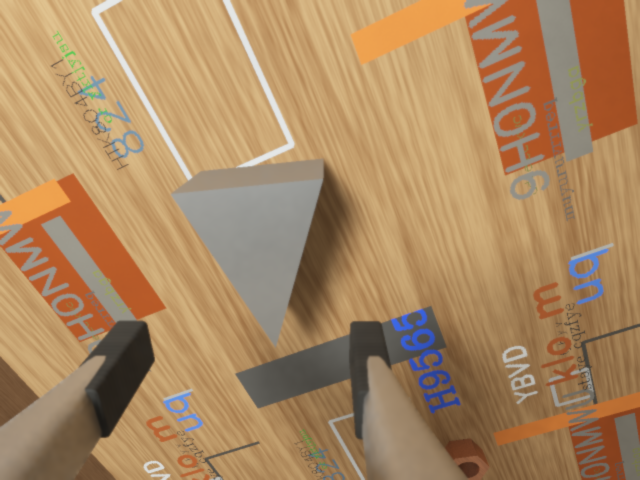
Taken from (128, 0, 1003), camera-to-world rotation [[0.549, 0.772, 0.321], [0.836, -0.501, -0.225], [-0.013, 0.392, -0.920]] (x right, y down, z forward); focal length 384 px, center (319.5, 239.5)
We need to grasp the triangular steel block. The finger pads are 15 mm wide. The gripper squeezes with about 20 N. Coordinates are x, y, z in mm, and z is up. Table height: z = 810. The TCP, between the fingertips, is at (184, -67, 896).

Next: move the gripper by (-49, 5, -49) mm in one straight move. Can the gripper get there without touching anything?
No

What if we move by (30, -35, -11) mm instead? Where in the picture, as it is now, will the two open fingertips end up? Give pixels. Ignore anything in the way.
(150, 410) and (314, 411)

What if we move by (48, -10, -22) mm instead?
(231, 394) and (385, 395)

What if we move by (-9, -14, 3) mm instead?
(99, 348) and (300, 348)

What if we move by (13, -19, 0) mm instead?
(138, 388) and (323, 389)

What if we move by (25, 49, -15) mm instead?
(310, 303) and (493, 303)

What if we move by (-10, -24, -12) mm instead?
(100, 330) and (278, 331)

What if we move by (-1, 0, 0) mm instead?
(149, 338) and (347, 338)
